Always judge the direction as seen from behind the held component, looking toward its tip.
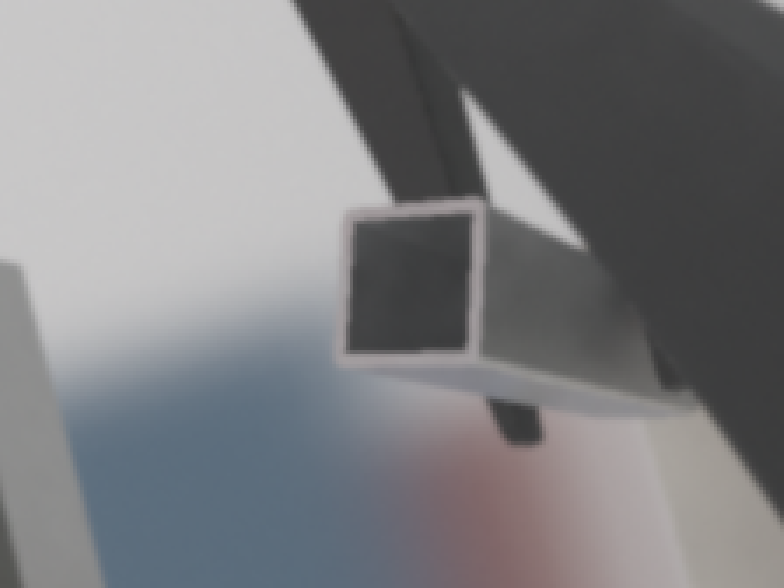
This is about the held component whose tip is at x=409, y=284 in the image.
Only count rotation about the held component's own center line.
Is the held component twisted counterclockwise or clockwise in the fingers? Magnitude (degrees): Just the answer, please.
18° counterclockwise
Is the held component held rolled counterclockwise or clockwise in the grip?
counterclockwise
